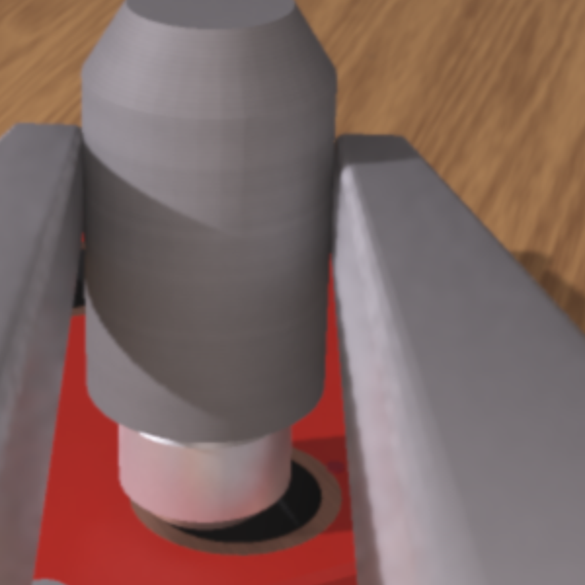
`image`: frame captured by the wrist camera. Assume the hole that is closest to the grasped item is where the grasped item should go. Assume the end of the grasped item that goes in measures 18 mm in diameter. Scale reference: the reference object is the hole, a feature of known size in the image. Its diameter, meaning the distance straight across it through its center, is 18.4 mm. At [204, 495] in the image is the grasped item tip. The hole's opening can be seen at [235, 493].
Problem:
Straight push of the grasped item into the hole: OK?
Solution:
No. Move the grasped item 3.3 mm right and 0.8 mm to the far side. Then push it straight in.
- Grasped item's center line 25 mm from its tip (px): [207, 284]
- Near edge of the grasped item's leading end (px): [203, 529]
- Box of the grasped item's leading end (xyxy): [145, 463, 263, 529]
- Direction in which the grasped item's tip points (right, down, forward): [-0.03, 0.92, 0.40]
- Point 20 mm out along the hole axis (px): [241, 327]
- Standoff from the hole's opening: 0.2 mm
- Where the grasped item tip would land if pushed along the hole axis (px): [204, 497]
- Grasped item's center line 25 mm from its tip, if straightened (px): [209, 284]
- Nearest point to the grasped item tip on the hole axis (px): [235, 491]
